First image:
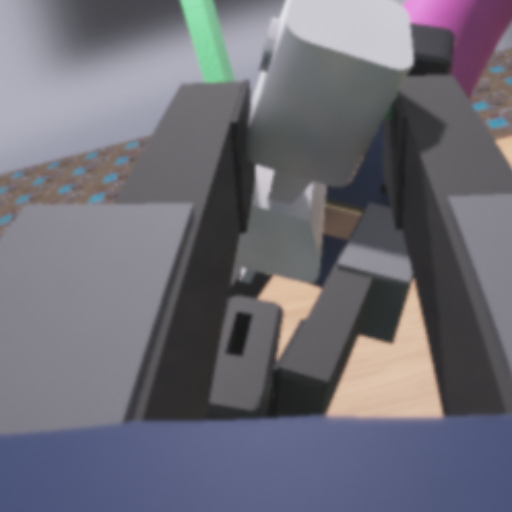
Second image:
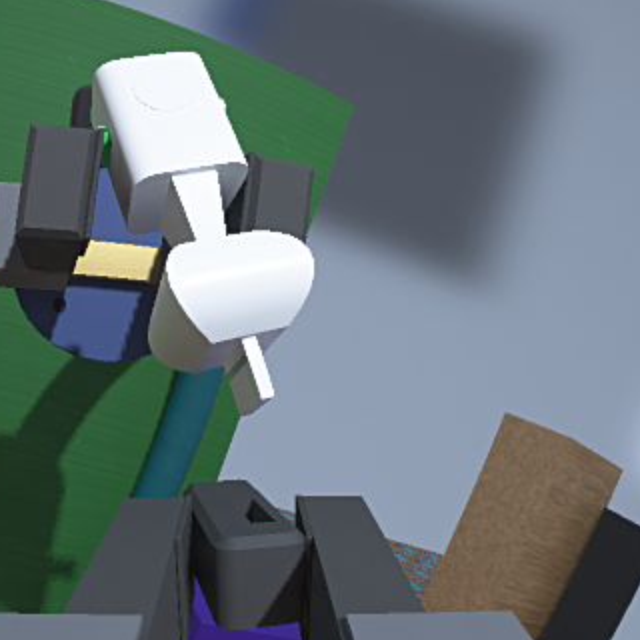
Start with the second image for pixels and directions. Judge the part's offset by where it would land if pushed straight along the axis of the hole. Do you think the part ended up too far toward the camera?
Yes
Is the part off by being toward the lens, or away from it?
Toward the lens, 4.8 mm.
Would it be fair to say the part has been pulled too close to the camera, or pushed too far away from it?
pulled
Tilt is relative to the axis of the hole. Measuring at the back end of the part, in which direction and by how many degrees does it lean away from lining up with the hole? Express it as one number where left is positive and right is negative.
+16°
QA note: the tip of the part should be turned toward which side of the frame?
Left
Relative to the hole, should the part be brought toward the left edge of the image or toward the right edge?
It should be brought toward the left edge.
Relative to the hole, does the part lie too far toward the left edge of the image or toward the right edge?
It lies too far toward the right edge.
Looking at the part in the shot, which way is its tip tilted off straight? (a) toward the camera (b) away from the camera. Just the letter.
a
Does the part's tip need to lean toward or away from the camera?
It needs to lean away from the camera.
